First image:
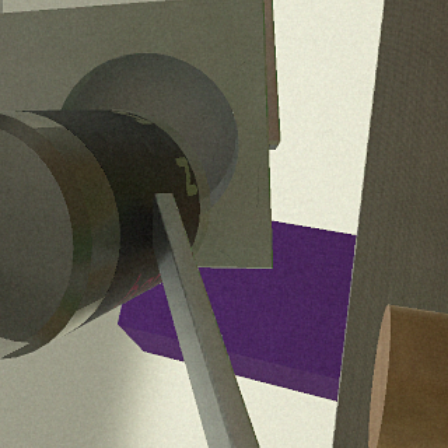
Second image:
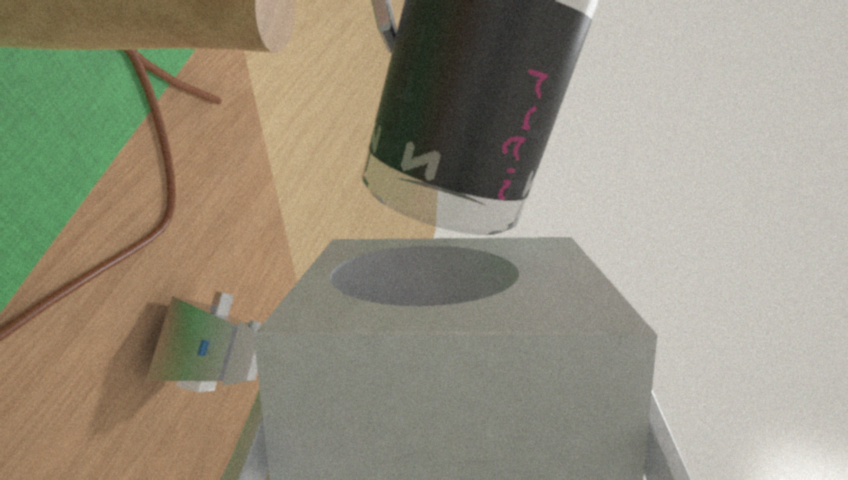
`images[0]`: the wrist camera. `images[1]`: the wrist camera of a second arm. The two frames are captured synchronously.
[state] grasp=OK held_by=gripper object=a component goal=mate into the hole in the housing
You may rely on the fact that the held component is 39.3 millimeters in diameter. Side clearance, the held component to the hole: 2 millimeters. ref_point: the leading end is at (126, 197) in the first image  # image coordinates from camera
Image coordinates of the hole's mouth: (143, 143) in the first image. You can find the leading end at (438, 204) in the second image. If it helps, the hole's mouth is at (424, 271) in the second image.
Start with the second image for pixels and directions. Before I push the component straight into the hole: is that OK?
Not yet. Tilt the component's back end 17° to the left and 6° away from the viewer, pivoting on its leading end. Move the component 4 mm to the left and 10 mm toward the viewer. Then push it straight in.
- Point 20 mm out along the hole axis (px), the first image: (136, 154)
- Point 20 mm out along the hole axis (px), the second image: (422, 185)
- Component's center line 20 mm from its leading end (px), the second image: (462, 124)
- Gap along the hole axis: 14 mm
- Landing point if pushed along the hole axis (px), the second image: (439, 257)
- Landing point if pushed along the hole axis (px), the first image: (132, 186)
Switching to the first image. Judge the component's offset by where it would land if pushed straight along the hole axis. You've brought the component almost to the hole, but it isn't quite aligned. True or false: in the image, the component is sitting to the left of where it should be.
True
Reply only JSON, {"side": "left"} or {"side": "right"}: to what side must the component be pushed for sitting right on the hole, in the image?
{"side": "right"}
